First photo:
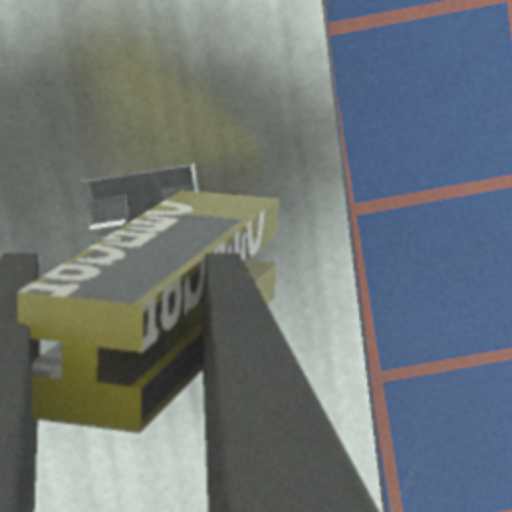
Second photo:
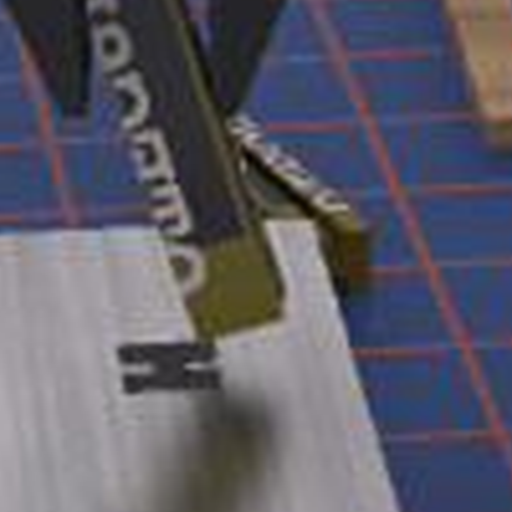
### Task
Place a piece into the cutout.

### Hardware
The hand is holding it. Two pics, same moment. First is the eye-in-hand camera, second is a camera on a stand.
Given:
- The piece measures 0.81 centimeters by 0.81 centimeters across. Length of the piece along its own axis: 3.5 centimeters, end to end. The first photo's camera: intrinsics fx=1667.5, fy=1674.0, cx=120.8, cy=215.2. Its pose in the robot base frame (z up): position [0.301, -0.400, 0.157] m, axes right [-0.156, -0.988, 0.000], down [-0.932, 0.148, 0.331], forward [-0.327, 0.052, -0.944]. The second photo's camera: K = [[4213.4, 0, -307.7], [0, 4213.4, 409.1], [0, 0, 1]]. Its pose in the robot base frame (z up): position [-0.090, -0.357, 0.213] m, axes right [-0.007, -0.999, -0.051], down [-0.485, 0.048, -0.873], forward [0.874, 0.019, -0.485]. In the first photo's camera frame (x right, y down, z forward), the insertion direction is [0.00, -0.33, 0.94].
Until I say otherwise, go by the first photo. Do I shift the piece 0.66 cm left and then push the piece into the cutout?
No. Swing the piece's rear end 17.6° right and 9.8° farther from the camera, pivoting on its tip. Roll it 9.0° counterclockwise, as seen from its rear end. Then make that move, and push it straight in.
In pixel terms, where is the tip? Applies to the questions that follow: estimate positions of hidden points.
(227, 243)
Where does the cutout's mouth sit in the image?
(145, 225)
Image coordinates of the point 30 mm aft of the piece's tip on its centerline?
(107, 339)
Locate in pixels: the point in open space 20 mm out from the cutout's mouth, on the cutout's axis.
(149, 318)
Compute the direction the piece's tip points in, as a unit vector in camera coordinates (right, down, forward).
[0.32, -0.19, 0.93]
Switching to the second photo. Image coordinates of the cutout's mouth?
(170, 366)
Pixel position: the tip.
(242, 316)
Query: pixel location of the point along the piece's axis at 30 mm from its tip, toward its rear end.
(141, 18)
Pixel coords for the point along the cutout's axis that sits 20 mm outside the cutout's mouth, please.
(171, 173)
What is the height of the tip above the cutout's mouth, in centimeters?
0.52 cm
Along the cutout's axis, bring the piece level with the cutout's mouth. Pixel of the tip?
(242, 366)
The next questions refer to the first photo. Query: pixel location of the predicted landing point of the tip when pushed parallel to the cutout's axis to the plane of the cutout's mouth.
(224, 222)
